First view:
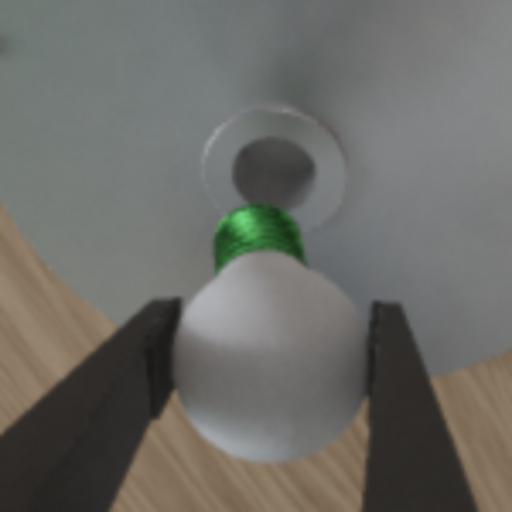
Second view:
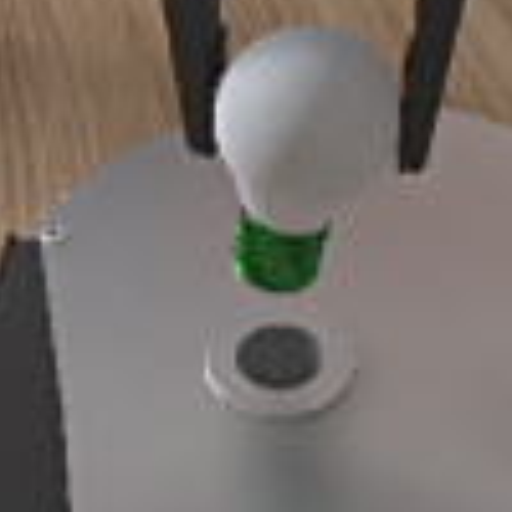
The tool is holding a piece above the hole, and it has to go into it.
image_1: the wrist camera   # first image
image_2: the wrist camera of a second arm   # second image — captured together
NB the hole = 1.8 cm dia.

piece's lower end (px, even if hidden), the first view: (257, 240)
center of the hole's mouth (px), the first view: (274, 175)
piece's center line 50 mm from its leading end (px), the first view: (278, 419)
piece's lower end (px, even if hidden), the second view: (275, 264)
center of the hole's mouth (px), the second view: (279, 356)
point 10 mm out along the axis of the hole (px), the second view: (277, 323)
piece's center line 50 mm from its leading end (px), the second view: (321, 54)
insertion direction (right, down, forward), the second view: [0.10, 0.75, 0.66]
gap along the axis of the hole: 25.8 mm
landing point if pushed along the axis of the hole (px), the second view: (279, 354)
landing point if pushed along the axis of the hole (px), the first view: (273, 173)
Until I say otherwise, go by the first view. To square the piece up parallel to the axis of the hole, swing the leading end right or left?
right
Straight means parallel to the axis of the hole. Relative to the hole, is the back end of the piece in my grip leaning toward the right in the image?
Yes
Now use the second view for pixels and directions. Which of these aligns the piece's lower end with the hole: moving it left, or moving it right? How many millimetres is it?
0.0 mm
